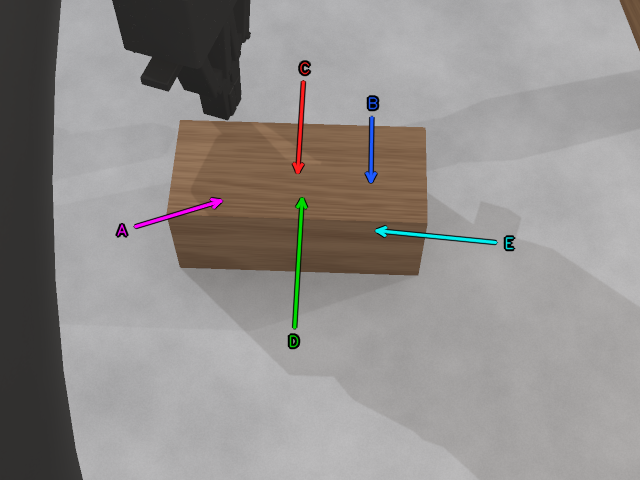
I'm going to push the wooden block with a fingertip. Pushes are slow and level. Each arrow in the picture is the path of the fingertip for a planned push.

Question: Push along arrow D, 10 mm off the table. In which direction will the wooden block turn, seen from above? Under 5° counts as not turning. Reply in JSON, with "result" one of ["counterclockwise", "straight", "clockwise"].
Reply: {"result": "straight"}
